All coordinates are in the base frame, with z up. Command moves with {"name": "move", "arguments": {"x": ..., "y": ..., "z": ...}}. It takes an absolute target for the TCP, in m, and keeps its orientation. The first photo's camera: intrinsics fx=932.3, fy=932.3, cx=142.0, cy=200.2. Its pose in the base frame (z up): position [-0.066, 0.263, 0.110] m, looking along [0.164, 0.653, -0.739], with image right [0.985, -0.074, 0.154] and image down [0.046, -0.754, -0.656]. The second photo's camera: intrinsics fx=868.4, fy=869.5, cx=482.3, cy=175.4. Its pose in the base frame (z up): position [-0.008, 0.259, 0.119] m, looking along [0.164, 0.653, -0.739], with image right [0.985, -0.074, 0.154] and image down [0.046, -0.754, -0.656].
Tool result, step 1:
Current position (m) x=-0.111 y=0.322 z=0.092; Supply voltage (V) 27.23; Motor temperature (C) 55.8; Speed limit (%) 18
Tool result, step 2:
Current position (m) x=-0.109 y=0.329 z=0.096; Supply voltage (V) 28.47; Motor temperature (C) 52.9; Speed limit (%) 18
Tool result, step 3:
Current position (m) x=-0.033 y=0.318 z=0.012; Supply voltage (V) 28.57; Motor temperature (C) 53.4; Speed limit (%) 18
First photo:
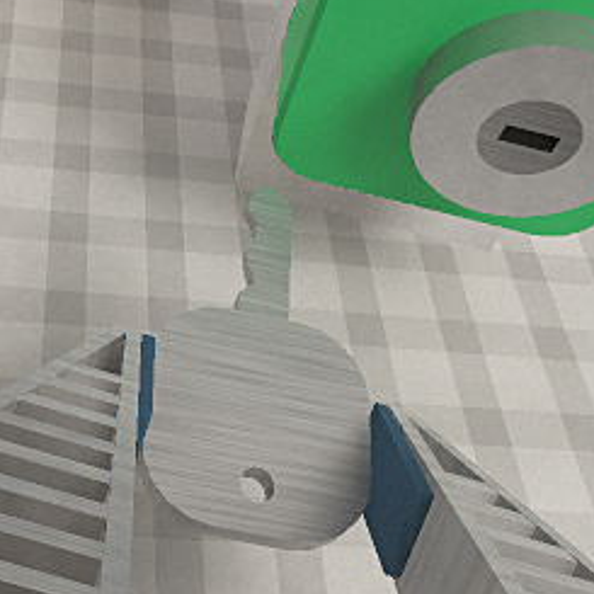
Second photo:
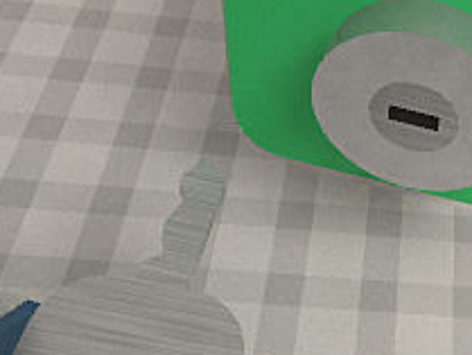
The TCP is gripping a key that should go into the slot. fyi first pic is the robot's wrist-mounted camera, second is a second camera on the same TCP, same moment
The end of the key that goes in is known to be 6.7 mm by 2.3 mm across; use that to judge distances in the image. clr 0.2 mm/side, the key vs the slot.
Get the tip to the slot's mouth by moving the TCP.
{"name": "move", "arguments": {"x": -0.004, "y": 0.313, "z": 0.030}}
